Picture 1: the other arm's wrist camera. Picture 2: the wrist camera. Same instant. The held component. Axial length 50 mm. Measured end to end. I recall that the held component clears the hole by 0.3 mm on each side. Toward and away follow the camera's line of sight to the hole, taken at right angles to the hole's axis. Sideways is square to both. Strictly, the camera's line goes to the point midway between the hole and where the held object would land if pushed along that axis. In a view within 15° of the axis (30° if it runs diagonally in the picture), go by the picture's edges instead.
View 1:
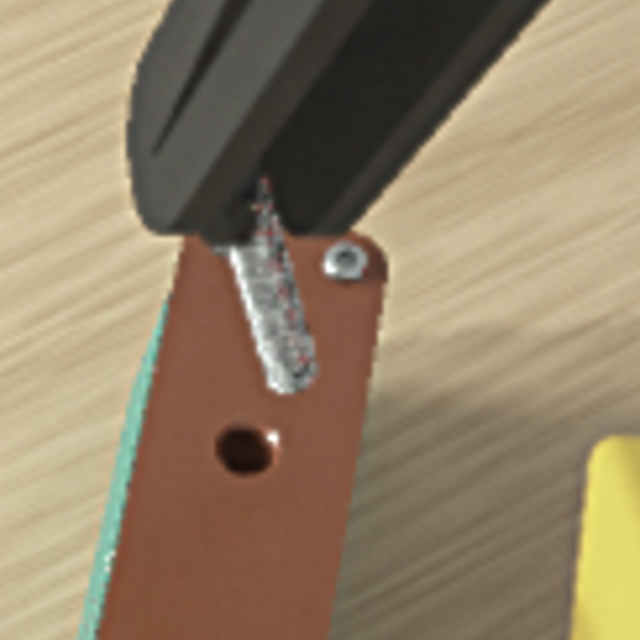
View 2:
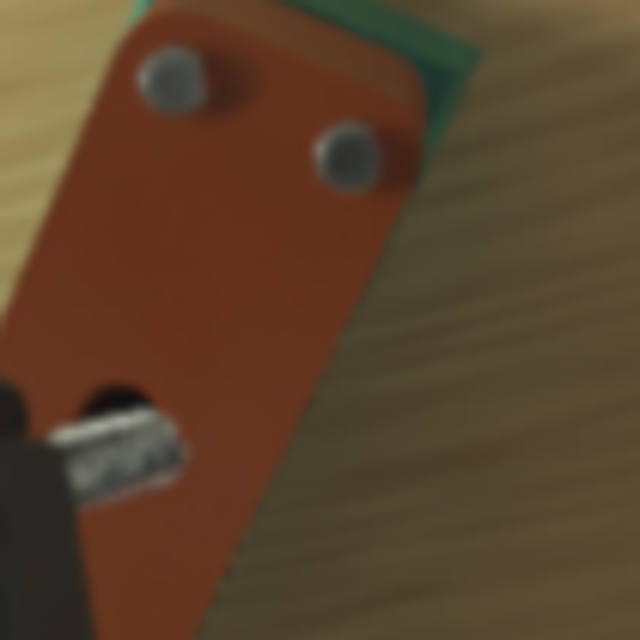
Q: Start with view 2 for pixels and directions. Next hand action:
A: Tilt the held component's rear end 18° right and 3° to the far side, pivoting on its tip. Move the held component 3.0 mm left and 3.4 mm to the far side. Then slide it straight in.
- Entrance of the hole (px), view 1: (247, 448)
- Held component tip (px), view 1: (292, 373)
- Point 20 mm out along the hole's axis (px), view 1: (270, 365)
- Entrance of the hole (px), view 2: (121, 425)
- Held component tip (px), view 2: (151, 449)
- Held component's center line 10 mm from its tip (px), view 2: (101, 462)
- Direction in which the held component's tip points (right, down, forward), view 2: [0.45, -0.14, 0.88]
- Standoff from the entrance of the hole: 13.6 mm
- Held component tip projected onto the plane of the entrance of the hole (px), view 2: (170, 403)
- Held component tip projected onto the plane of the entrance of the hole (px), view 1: (276, 429)
